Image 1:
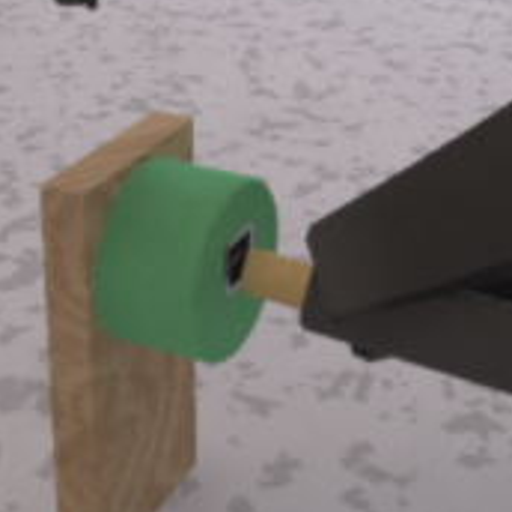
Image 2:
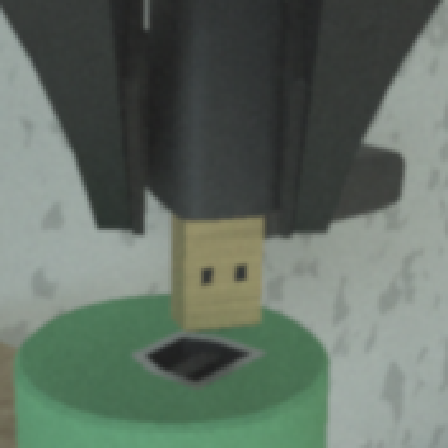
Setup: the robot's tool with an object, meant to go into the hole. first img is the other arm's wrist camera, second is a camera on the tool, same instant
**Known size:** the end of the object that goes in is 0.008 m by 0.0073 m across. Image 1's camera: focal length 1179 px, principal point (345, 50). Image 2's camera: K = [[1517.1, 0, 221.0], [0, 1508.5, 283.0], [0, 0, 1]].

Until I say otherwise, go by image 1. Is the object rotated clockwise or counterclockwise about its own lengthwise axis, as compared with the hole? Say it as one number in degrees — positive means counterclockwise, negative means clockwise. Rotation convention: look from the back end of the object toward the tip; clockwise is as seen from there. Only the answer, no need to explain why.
-31
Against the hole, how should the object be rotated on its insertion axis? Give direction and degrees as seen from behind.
Anticlockwise 31°
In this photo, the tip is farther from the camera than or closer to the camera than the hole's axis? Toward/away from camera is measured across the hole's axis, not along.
Closer
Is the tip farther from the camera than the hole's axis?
No
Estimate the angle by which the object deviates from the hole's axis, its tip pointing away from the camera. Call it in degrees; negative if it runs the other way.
1
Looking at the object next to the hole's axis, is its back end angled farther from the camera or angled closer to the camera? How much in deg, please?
1° closer
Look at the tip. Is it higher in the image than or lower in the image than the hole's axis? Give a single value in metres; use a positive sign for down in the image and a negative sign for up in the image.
0.0012
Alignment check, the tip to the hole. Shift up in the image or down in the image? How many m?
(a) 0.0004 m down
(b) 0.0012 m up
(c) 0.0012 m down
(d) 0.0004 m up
b
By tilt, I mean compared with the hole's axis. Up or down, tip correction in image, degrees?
Down 3°
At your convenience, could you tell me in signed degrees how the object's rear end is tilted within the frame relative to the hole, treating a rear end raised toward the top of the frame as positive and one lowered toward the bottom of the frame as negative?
-3°
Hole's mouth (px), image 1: (238, 260)
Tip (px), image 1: (252, 270)
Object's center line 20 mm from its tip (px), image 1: (362, 303)
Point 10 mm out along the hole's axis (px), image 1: (293, 273)
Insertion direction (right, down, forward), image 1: [-0.93, -0.15, 0.34]
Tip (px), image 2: (210, 316)
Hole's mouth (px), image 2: (193, 357)
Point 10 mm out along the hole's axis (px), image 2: (194, 264)
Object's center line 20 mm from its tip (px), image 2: (213, 122)
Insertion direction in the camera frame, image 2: [-0.01, 0.92, 0.39]
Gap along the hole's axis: 0.0037 m
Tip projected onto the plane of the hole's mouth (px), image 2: (209, 349)
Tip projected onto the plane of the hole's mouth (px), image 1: (232, 266)
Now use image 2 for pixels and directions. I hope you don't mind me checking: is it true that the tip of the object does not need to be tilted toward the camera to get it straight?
Yes
